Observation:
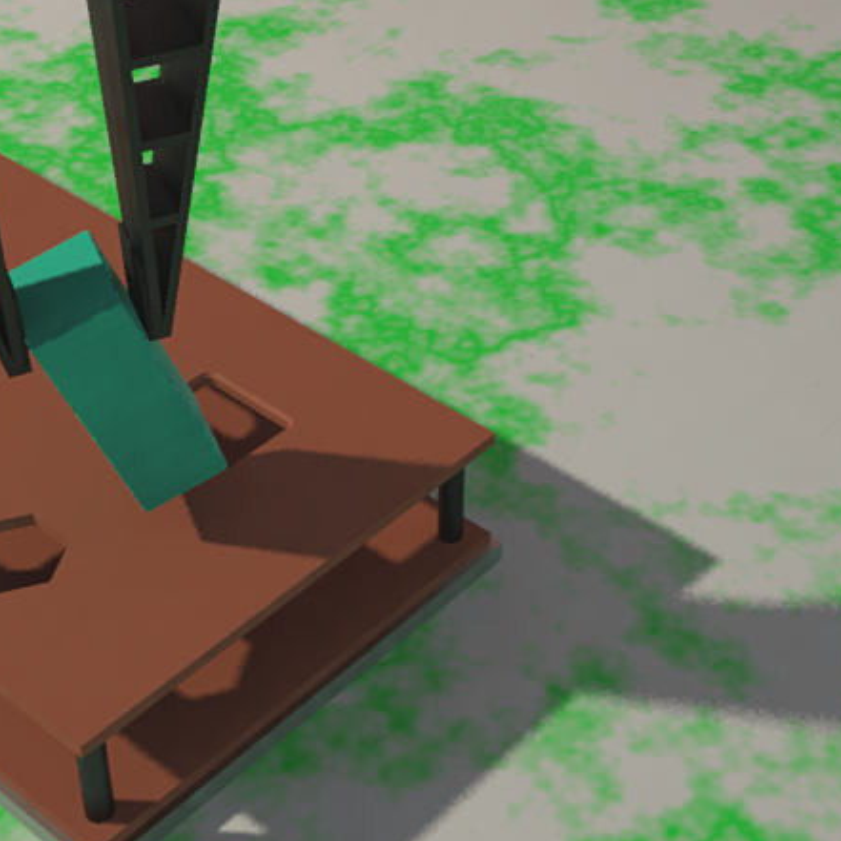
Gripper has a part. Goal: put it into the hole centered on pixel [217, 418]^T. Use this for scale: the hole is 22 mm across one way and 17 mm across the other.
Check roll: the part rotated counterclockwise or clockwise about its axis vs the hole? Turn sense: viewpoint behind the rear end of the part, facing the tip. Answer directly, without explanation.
Clockwise
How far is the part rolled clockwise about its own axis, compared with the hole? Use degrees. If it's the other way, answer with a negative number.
26.8
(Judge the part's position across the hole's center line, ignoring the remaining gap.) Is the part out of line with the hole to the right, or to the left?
left
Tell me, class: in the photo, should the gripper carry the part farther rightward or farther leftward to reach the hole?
It should carry it farther rightward.
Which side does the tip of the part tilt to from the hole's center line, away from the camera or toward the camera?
Away
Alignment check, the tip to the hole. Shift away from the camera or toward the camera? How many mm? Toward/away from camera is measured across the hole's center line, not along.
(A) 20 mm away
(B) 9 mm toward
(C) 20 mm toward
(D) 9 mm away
A
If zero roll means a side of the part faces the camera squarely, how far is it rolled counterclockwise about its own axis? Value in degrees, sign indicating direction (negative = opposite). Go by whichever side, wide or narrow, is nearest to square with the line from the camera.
-7.0
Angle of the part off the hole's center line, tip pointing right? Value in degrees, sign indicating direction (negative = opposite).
20.1
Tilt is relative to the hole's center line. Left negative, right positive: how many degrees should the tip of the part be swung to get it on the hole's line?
-20.1°
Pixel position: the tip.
[170, 452]
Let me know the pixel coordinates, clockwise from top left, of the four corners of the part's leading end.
[114, 437], [193, 393], [229, 468], [146, 514]
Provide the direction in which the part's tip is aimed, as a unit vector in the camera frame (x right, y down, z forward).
[0.31, 0.65, 0.70]
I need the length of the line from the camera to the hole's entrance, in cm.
34.9 cm
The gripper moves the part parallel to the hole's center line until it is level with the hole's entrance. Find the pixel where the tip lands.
[174, 493]
